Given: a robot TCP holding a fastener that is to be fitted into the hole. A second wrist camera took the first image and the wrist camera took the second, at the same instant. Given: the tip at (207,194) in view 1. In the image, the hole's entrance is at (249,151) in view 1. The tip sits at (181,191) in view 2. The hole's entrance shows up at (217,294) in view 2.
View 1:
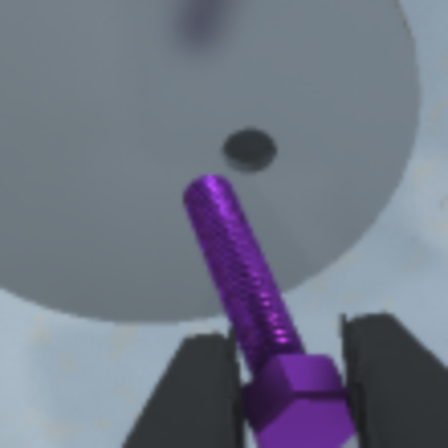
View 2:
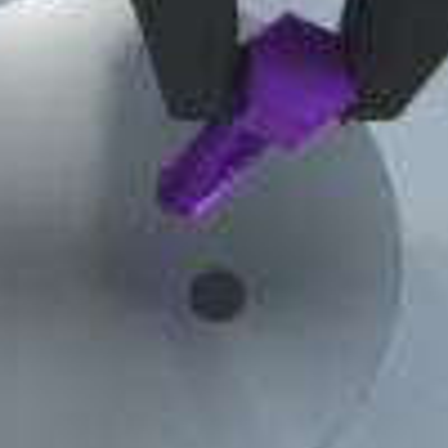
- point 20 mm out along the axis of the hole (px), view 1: (257,222)
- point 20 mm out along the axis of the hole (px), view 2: (228,265)
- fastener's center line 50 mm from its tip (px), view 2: (298,72)
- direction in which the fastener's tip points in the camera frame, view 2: [-0.20, 0.21, 0.96]
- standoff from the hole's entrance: 24.4 mm
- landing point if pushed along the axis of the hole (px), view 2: (171,233)
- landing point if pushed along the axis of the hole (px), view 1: (201,107)

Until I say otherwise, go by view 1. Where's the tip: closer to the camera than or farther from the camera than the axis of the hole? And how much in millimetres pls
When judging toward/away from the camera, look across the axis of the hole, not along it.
closer, 9.6 mm

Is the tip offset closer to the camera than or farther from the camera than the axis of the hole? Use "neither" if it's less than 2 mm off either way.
closer

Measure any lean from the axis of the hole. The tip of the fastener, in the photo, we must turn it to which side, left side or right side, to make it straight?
right

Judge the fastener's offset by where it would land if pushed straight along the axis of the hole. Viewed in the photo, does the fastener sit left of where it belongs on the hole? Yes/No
Yes

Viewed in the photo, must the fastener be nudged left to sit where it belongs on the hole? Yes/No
No

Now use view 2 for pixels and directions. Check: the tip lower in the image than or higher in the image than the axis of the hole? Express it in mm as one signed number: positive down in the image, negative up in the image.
-9.8

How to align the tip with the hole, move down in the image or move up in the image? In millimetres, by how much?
down, 9.8 mm
